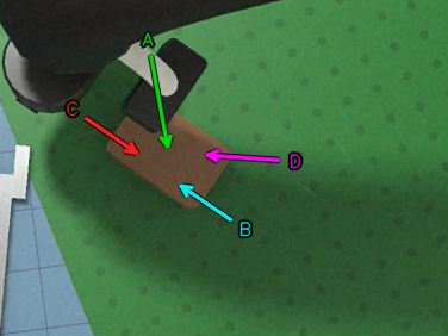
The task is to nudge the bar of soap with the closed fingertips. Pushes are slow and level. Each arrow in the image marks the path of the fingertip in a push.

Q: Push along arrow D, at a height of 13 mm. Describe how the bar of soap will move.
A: It slides along with almost no turn.
